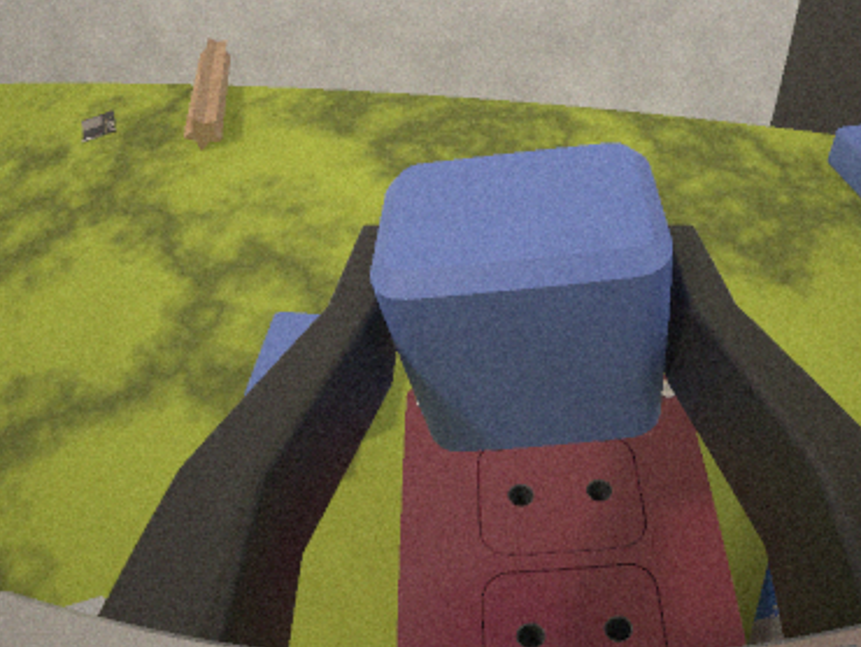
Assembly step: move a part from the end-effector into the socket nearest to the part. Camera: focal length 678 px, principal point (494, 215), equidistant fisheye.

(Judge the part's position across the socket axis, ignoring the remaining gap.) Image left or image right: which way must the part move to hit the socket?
Image right
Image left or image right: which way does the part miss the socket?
Image left
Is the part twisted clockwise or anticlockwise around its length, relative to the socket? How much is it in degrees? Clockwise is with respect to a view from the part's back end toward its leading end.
clockwise, 2°
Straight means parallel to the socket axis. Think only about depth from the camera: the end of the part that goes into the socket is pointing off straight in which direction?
Away from the camera
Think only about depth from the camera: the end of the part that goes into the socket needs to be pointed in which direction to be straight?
Toward the camera
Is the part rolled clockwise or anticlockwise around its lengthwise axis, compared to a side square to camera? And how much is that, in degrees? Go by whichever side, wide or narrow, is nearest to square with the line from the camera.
clockwise, 4°
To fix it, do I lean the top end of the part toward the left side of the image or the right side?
Right side
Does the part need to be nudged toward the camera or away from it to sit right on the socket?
Away from it
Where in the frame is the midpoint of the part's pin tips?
(551, 438)
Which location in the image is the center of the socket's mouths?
(560, 493)
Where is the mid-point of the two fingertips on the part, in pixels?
(528, 268)
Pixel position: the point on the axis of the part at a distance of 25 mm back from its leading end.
(538, 355)
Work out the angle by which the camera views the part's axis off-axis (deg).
31°
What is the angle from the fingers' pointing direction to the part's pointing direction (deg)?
86°
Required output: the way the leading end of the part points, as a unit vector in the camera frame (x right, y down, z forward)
[0.14, 0.76, 0.64]
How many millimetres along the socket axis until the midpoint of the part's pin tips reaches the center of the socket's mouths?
43.3 mm
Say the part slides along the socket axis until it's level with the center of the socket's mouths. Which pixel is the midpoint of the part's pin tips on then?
(538, 533)
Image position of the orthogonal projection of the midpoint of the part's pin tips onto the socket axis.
(578, 390)
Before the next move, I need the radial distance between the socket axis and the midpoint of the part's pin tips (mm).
12.1 mm
